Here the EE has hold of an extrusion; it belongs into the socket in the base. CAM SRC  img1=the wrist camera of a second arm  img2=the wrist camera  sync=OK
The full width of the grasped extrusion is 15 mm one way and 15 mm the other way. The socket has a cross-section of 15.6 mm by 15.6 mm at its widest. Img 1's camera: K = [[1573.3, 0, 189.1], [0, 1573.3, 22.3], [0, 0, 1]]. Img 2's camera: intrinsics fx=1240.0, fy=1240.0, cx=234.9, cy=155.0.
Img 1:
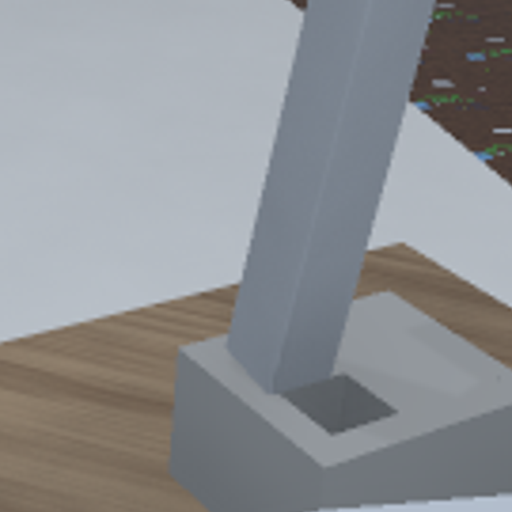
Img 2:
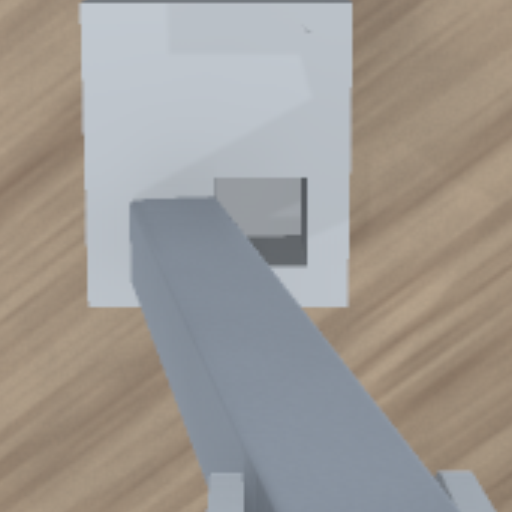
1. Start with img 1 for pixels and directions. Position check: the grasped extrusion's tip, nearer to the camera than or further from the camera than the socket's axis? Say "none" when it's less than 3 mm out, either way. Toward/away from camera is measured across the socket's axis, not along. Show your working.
Img 1: tip at (278, 361), socket at (338, 403)
Img 2: tip at (174, 241), socket at (261, 222)
Let g be the gap along the axis, d the offset away from img 1's camera, and s the offset to the right in img 1
s ≈ -11.7 mm
In img 1 it looks 6.0 mm out along the axis: 0.86 g + 0.51 d + 0.01 s = 6.0
In img 2 it looks 1.8 mm out along the axis: 0.26 g - 0.69 d - 0.67 s = 1.8
Solving: g = 1.6 mm, d = 9.3 mm
So: Further
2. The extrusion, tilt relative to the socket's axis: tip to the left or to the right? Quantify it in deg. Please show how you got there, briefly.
Tip at (278, 361)
50 mm back along its center line: (337, 131)
If it were straight, that would be at (302, 109)
The difference has a component of 37.3 px to the right
At about 5.78 px/mm, that's 37.3 / 5.78 = 6.5 mm
Its tail end leans asin(6.5 / 50) = 7° that way, so its tip points to the left
So: Left, 7 degrees
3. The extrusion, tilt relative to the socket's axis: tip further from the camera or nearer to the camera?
Further
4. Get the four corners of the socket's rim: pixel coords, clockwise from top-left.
(277, 393), (344, 372), (400, 413), (331, 435)
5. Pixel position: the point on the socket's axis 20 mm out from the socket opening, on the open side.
(349, 303)
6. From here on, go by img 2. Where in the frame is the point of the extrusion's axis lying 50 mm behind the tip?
(228, 339)
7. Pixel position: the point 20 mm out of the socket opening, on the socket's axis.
(264, 256)
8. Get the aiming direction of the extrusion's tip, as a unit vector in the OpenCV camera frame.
[-0.19, -0.19, 0.96]
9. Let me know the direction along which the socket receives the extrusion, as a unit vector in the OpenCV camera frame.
[0.00, -0.20, 0.98]
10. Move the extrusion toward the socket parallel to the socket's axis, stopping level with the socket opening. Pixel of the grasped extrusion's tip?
(174, 238)
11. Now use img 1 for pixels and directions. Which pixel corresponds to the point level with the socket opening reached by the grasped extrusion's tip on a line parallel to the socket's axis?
(277, 369)
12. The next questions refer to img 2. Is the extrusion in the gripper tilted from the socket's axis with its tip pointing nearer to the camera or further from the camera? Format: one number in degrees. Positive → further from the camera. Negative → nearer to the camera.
1
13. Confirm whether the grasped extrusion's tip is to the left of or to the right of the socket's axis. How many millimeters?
Left, 14.6 mm
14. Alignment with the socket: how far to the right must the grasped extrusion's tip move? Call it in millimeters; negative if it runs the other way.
14.6
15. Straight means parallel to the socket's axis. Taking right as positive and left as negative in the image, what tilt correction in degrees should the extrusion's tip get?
11°
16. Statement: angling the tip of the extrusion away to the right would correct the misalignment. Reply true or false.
true
